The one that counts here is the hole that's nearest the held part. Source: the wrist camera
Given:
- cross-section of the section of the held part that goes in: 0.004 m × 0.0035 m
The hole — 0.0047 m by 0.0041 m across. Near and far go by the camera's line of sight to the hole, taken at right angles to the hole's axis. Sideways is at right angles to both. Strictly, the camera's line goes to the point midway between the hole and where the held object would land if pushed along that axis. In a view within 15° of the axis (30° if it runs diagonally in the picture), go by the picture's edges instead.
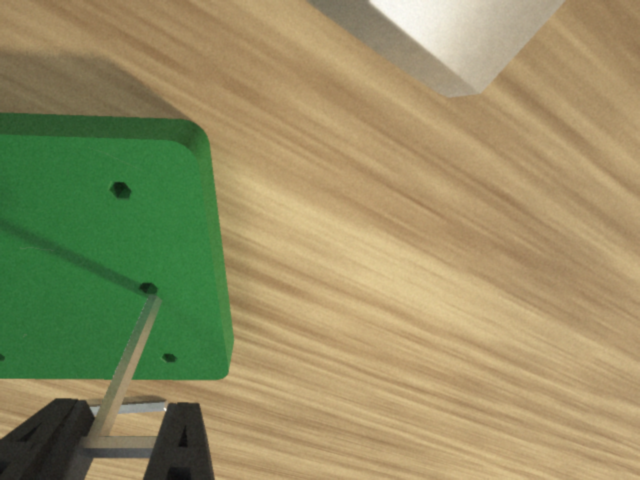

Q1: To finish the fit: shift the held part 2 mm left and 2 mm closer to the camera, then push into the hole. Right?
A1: Yes. It's already straight, so go ahead.
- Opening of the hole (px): (148, 289)
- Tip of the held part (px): (154, 299)
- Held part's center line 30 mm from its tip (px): (108, 411)
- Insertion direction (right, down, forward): [-0.02, -0.60, 0.80]
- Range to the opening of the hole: 11.0 cm
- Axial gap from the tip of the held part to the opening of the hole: 1 mm
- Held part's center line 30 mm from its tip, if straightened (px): (107, 410)
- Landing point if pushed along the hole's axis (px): (155, 296)
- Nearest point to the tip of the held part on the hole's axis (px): (147, 292)
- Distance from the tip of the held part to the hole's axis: 3 mm
